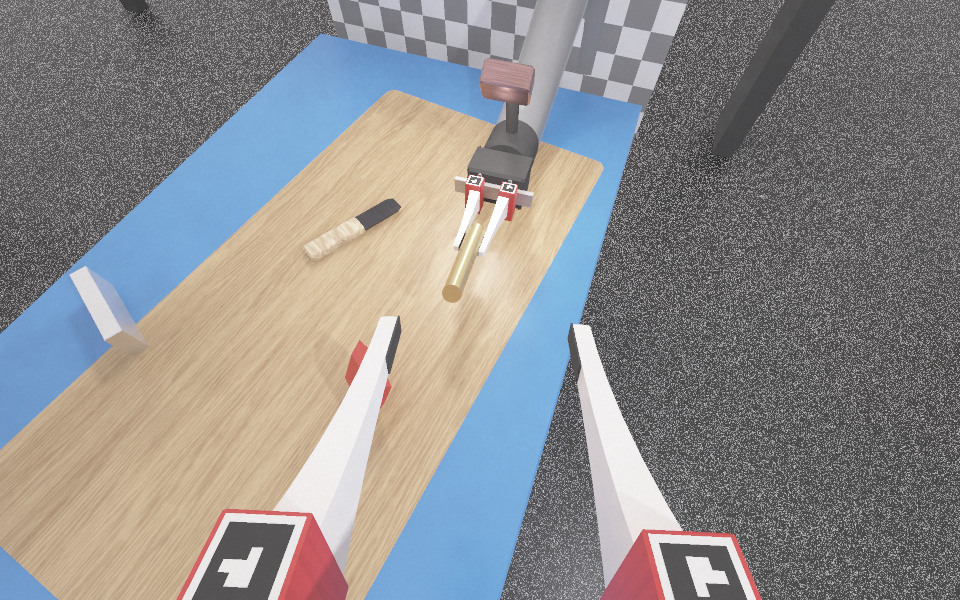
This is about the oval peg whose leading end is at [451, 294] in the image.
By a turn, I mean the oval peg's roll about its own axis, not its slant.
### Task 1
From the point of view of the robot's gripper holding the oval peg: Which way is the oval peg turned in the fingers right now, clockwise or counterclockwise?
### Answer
Counterclockwise
